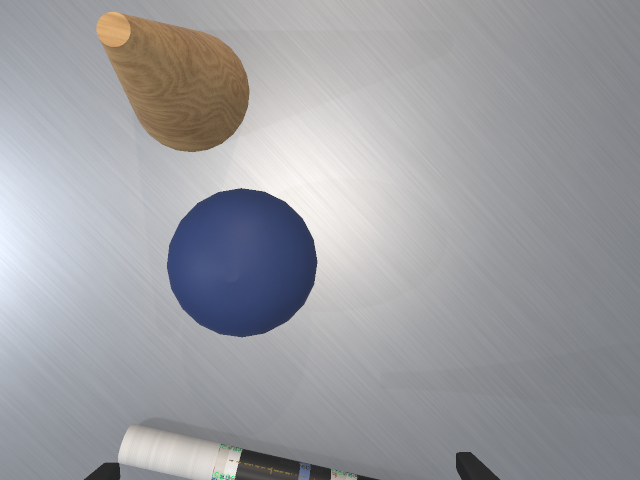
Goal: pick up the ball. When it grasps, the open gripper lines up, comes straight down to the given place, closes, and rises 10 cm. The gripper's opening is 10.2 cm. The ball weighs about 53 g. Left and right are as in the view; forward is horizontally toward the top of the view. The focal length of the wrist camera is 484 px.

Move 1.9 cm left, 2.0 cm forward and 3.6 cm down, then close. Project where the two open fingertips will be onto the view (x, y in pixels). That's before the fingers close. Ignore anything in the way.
(104, 366) and (378, 358)

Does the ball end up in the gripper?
No.

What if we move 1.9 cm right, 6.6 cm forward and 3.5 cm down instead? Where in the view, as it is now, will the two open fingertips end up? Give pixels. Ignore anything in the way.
(204, 241) and (486, 234)

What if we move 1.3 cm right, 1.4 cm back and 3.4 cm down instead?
(192, 453) and (463, 445)
